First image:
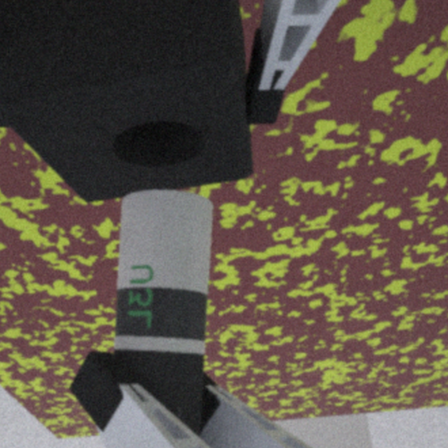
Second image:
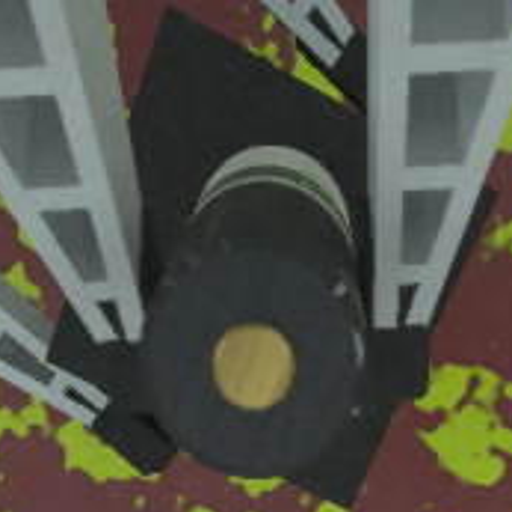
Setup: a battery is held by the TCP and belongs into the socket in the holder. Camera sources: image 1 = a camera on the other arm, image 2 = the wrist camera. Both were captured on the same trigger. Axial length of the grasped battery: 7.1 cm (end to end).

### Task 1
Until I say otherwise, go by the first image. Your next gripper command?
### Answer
Swing the battery's back end 6.3° to the right and 5.5° toward the viewer, pivoting on its leading end. Move the battery 1.4 mm to the left and 1.5 mm toward the viewer. Then guide it straight in.

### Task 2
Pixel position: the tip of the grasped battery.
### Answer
[167, 202]

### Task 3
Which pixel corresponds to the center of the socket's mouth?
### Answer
[158, 145]

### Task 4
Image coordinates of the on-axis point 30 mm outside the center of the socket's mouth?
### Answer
[165, 272]

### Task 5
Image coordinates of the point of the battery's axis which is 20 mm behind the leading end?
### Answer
[162, 288]

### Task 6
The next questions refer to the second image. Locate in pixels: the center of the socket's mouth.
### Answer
[262, 235]

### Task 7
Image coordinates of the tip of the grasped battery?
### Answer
[272, 234]

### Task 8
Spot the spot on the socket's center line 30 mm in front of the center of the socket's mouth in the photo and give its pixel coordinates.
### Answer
[251, 237]

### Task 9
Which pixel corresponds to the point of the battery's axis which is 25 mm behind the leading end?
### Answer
[267, 269]

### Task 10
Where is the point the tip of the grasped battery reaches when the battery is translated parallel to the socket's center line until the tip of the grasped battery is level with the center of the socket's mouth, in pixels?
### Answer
[275, 234]

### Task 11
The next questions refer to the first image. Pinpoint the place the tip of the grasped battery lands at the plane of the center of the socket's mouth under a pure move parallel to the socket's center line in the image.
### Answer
[164, 148]
